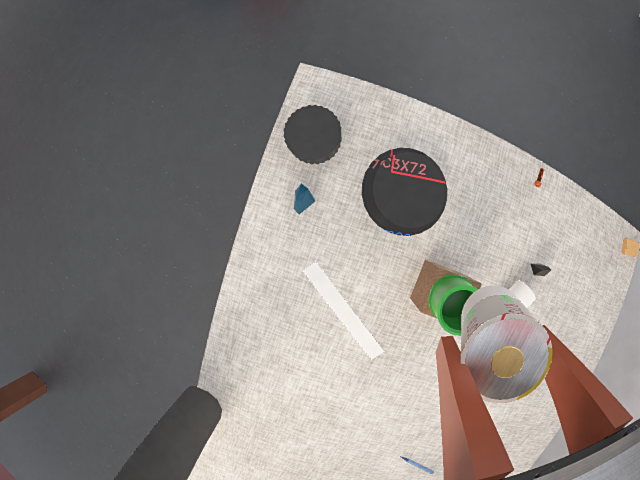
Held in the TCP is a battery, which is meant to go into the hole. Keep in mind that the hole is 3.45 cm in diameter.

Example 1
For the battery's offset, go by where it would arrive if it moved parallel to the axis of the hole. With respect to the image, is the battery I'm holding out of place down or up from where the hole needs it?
up
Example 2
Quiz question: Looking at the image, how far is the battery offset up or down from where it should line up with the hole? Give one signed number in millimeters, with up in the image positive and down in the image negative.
+20 mm
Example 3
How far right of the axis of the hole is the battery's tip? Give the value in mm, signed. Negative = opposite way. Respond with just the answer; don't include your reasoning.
-6
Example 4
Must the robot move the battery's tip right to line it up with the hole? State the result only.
Yes
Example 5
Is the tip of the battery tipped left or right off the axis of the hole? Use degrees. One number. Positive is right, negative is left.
13
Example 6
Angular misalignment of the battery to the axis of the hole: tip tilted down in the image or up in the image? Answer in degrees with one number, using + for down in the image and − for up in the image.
1
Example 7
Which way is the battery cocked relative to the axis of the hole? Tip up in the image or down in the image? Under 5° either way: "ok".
ok
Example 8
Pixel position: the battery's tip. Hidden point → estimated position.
(491, 316)
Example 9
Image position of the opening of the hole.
(462, 311)
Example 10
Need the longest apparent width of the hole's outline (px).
42 px
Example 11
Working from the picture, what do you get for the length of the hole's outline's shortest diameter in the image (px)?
38 px
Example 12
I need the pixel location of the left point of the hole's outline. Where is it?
(442, 311)
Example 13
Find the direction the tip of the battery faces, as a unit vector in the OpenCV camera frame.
[0.44, -0.01, 0.90]
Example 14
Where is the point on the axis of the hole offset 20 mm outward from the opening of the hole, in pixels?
(468, 317)
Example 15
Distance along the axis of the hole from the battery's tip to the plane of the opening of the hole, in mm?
89 mm
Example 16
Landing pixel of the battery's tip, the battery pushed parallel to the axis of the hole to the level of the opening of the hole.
(457, 286)
